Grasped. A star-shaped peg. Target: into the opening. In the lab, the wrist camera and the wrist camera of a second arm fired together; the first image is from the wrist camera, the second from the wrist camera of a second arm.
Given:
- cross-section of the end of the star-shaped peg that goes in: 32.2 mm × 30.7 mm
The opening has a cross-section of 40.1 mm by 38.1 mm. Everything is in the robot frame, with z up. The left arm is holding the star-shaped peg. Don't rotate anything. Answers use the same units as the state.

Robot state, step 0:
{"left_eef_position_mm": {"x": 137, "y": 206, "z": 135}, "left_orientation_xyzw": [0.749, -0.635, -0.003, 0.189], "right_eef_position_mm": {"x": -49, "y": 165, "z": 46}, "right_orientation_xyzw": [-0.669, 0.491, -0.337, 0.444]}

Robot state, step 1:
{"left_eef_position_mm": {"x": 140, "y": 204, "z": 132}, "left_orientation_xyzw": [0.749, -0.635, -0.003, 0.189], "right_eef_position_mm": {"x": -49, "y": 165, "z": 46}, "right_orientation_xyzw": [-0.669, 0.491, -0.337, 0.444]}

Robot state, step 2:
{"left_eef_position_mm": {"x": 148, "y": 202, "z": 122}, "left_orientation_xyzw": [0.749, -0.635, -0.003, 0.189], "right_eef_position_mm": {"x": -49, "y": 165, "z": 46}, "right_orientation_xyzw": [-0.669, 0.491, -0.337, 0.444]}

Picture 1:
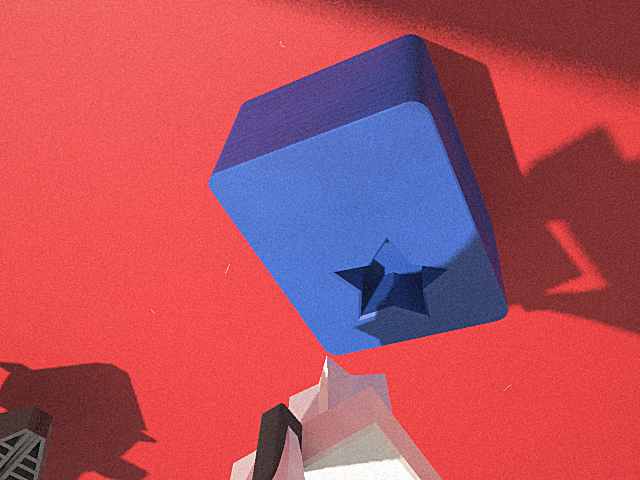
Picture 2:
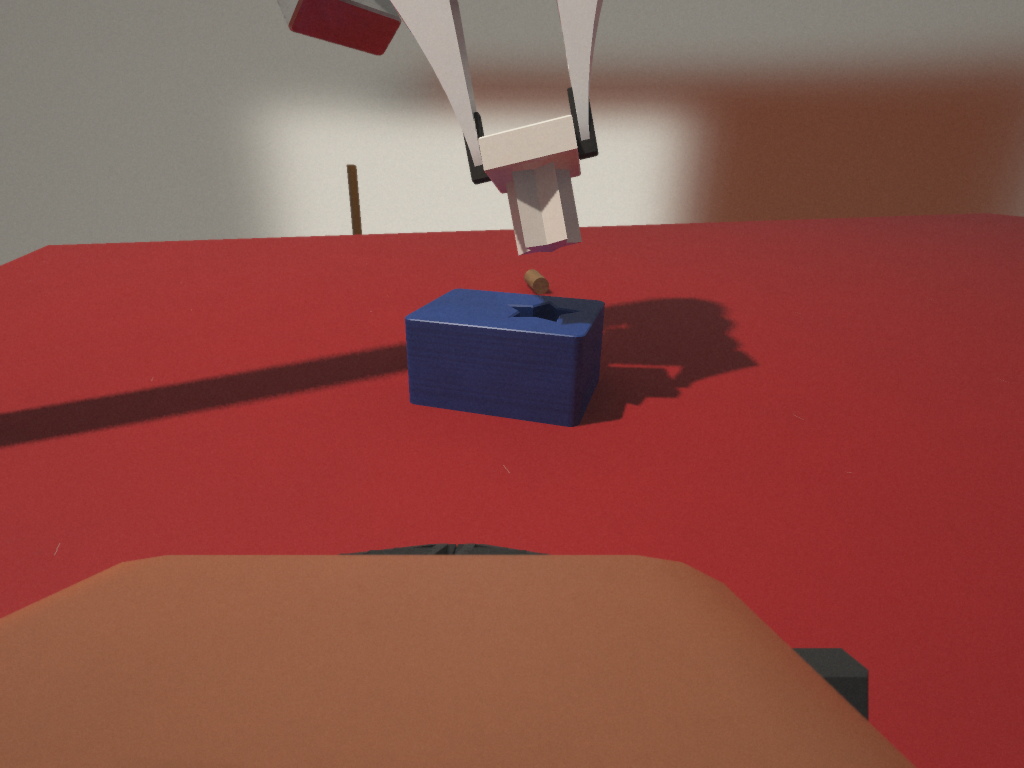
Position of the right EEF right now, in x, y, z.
{"x": -49, "y": 165, "z": 46}

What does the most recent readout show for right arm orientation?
[-0.669, 0.491, -0.337, 0.444]

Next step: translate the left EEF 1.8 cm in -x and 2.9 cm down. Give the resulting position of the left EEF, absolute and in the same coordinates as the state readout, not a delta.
{"x": 130, "y": 202, "z": 93}

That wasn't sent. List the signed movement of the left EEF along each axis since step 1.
{"x": 8, "y": -2, "z": -10}
